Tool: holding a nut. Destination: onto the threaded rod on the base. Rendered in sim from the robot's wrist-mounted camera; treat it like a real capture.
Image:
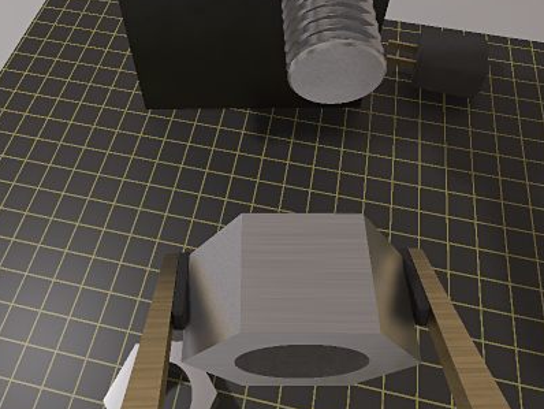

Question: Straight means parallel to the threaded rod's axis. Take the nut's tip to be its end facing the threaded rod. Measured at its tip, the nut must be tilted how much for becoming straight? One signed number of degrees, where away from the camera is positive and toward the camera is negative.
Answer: -2°
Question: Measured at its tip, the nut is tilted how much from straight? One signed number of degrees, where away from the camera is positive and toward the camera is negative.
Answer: +2°
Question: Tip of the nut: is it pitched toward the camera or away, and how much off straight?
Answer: Away, 2°
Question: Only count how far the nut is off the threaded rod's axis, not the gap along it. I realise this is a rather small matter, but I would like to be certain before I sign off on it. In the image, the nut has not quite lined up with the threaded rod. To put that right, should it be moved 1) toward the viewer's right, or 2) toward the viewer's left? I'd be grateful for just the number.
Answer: 1
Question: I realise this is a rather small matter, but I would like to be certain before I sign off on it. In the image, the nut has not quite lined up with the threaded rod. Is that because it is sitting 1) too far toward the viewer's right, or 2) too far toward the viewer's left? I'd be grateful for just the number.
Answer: 2
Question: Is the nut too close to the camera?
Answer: No.
